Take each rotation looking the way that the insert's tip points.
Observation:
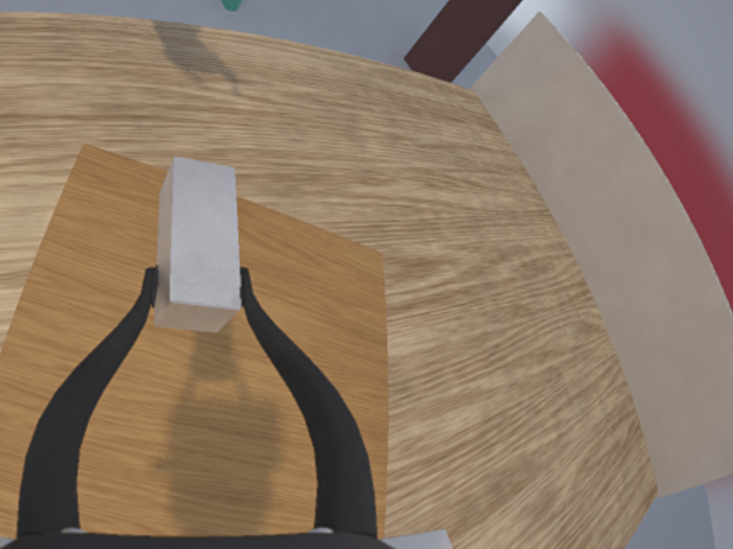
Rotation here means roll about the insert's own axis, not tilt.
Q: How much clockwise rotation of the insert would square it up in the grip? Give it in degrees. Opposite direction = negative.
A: -16

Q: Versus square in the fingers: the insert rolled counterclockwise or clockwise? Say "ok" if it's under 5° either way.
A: clockwise

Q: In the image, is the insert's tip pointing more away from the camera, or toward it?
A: away
